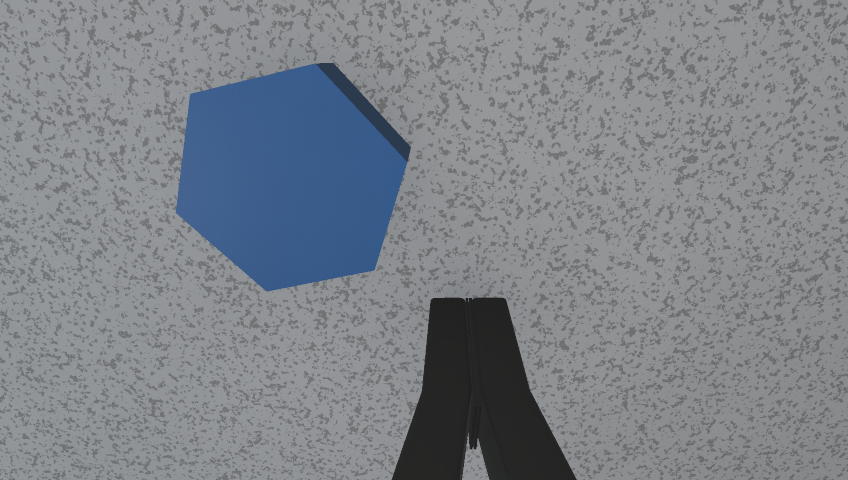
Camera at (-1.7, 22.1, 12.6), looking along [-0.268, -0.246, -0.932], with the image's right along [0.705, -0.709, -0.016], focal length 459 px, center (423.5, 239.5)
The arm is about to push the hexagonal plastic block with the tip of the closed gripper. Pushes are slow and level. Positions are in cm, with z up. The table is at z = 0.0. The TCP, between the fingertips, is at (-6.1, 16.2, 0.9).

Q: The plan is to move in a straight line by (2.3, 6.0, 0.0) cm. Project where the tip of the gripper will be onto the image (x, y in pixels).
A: (369, 115)

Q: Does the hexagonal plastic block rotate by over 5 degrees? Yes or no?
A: Yes
